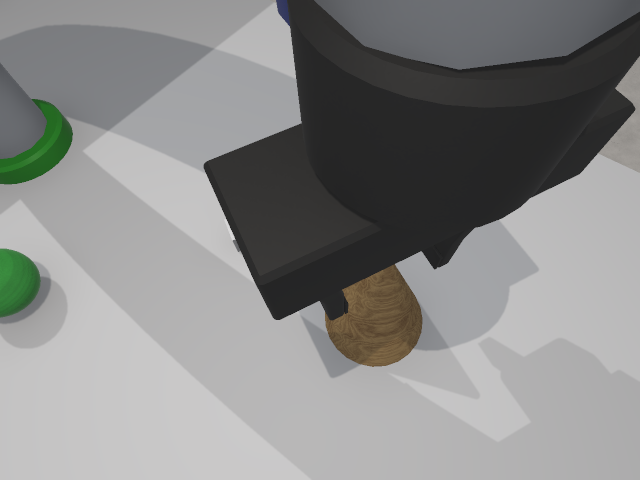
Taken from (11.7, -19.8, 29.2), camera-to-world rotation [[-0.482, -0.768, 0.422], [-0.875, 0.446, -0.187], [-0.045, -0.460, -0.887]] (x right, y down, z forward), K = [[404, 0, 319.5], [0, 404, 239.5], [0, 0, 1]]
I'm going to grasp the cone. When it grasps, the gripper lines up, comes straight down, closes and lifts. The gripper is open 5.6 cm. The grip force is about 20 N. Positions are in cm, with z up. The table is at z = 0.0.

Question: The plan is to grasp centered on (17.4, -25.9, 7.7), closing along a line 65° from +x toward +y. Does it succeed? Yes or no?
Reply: Yes

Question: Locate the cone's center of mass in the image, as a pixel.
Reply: (376, 305)
